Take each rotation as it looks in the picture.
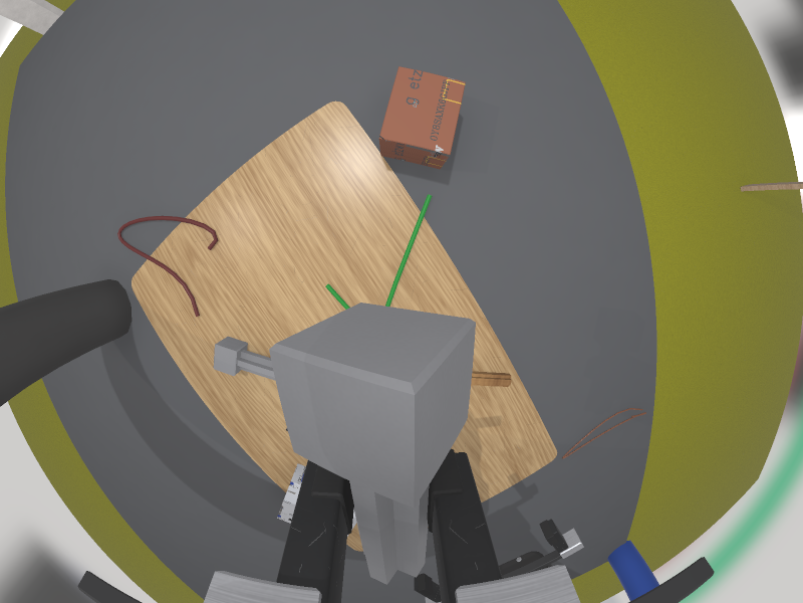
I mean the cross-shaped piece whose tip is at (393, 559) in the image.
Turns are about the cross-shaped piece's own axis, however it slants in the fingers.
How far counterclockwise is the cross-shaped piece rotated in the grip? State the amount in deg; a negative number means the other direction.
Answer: -30
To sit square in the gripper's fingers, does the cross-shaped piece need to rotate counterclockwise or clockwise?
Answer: Counterclockwise
